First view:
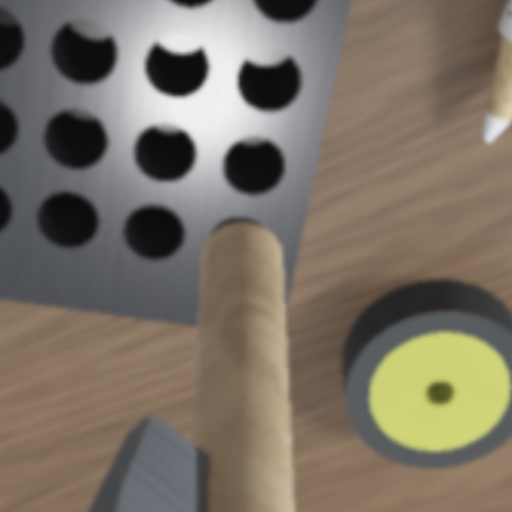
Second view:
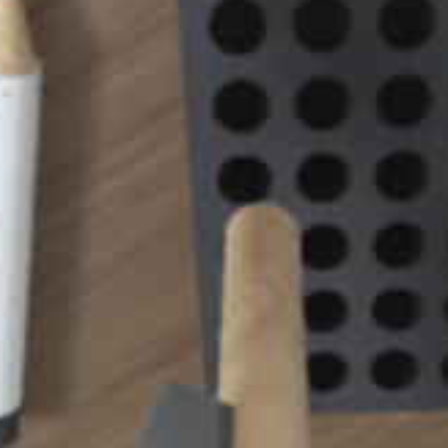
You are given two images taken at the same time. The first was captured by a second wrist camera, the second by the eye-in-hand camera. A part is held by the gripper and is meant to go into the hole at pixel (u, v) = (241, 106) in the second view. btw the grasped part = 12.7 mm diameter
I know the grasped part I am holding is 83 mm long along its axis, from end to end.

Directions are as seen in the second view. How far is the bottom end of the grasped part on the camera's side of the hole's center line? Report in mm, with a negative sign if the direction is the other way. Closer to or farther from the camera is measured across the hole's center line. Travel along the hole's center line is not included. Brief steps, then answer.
The second view: tip at (262, 233), hole at (241, 106)
The first view: tip at (241, 255), hole at (269, 81)
Let g be the gap along the axis, d the offset away from the second view's camera, and s the offset to the right in the second view
s ≈ 4.7 mm
In the second view it looks 21.5 mm out along the axis: 0.39 g + 0.92 d - 0.02 s = 21.5
In the first view it looks 26.2 mm out along the axis: 0.36 g - 0.89 d - 0.26 s = 26.2
Solving: g = 65.5 mm, d = -4.3 mm
Answer: +4.3

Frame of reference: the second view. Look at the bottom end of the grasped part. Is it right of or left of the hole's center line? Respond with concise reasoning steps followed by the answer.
Tip at (262, 233), hole at (241, 106)
Gap along the axis ≈ 65.1 mm
Pushed straight in, it lands at (263, 88)
Its miss has a component of 21.4 px right
Scale that way ≈ 4.53 px/mm
Offset = 21.4 / 4.53 = 4.7 mm
Answer: Right

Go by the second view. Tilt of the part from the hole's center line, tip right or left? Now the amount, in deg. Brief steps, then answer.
Tip at (262, 233)
50 mm back along its center line: (262, 401)
If it were straight, that would be at (261, 402)
The difference has a component of 1.3 px right
At about 6.98 px/mm, that's 1.3 / 6.98 = 0.2 mm
Its rear end leans asin(0.2 / 50) = 0° that way
Answer: 0°

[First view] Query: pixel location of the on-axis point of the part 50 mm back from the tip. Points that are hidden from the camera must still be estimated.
(241, 445)

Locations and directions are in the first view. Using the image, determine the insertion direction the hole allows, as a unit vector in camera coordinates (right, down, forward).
[0.00, -0.58, 0.81]

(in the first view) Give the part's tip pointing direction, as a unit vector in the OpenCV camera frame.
[0.00, -0.58, 0.81]

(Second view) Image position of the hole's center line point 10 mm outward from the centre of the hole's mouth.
(240, 125)

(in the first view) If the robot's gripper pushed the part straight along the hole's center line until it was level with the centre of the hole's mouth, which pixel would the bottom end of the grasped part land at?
(240, 96)

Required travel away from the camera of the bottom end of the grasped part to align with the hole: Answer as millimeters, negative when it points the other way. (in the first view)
-2.9

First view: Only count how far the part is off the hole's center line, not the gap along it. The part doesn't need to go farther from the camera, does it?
No, it doesn't.
